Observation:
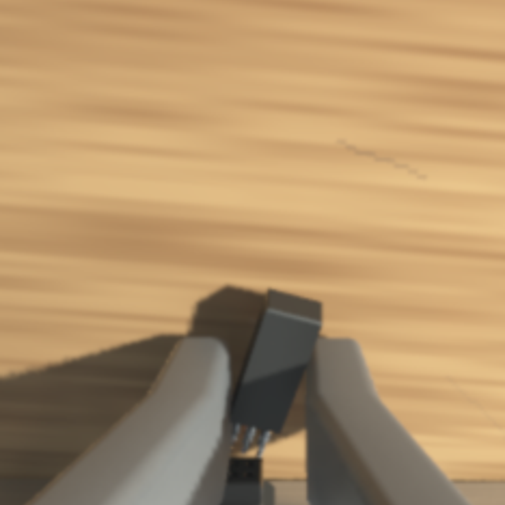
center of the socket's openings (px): (234, 468)
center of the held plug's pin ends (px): (244, 447)
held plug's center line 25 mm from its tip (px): (286, 330)
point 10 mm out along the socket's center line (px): (232, 423)
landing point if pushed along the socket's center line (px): (244, 455)
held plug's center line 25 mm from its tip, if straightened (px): (238, 324)
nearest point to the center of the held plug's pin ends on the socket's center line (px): (234, 459)

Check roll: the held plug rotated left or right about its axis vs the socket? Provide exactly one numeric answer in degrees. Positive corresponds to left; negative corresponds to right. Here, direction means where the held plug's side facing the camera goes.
0

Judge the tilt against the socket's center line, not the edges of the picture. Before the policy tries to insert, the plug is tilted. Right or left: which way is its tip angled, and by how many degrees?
Left, 17 degrees

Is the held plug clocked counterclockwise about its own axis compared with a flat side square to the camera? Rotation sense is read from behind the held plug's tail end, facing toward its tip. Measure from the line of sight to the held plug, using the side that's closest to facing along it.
yes

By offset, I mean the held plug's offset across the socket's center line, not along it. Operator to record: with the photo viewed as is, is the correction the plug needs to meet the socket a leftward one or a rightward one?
Leftward

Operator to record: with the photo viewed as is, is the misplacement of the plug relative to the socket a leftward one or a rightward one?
Rightward

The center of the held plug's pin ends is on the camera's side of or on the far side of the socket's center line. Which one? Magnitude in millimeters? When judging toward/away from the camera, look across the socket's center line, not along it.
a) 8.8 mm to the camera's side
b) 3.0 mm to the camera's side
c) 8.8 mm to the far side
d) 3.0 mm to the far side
d

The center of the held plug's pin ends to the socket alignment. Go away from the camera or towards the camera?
towards
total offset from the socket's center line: 3.5 mm
